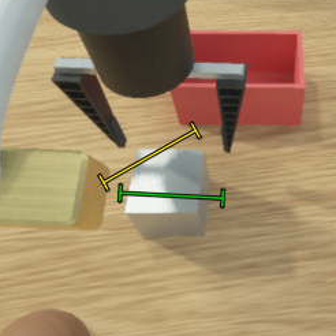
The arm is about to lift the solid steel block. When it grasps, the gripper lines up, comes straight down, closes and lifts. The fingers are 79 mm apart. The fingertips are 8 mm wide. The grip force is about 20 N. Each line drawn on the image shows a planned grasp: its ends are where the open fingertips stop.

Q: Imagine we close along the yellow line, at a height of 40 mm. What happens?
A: It slips out as the fingers close.
